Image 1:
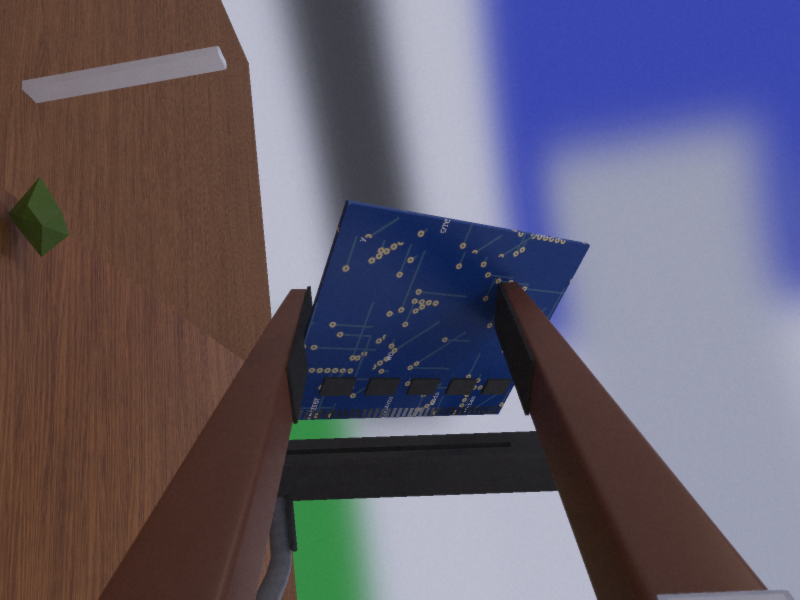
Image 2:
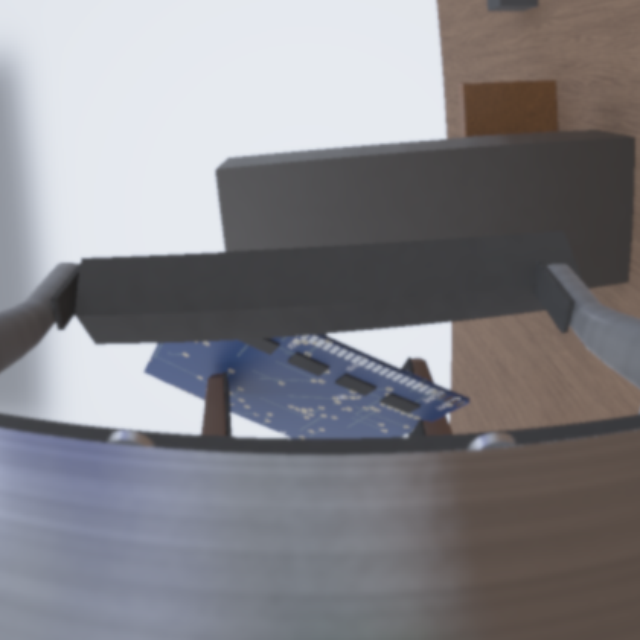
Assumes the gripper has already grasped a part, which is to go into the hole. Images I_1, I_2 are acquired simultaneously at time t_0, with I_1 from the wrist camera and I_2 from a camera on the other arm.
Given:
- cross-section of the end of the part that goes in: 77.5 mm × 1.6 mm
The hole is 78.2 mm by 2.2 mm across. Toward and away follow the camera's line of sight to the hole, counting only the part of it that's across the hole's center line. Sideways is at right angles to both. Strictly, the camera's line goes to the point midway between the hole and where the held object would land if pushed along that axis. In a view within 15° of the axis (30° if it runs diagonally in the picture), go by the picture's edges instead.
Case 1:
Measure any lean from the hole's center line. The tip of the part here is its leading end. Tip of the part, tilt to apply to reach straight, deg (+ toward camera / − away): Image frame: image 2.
11°

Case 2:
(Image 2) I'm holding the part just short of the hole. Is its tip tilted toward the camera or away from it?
Away from the camera.

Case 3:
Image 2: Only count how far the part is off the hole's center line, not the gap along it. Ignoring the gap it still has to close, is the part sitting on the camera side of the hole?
Yes

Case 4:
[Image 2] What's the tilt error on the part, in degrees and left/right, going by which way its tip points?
17° right

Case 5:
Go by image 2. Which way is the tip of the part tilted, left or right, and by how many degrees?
Right, 17 degrees

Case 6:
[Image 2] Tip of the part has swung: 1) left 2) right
2

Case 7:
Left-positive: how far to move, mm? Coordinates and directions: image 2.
-1.8 mm

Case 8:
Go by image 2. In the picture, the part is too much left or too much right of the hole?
Too much left
